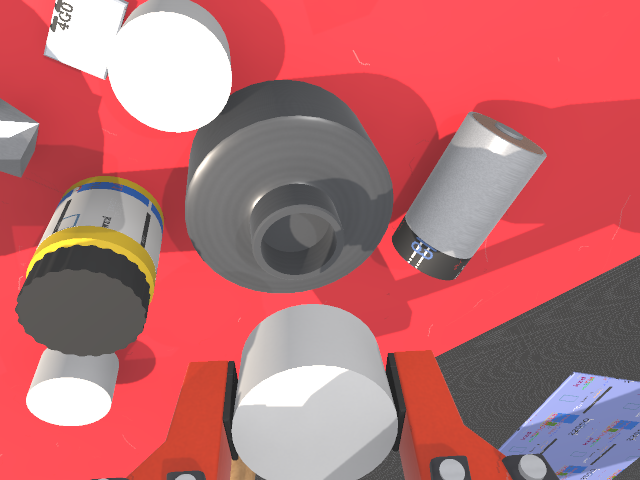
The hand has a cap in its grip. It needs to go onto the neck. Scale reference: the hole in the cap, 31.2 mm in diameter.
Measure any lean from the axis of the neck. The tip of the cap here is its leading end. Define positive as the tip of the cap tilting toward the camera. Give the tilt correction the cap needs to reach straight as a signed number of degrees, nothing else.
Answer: 12.5

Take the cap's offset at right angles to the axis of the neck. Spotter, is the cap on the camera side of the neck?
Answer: No

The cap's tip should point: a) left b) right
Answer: a

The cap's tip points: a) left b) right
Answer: b

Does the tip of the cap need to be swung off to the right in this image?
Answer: No.

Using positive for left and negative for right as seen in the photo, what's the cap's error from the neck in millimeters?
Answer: +3.8 mm

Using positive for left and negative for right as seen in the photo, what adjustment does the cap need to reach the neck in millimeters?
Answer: -3.8 mm

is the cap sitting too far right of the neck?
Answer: no
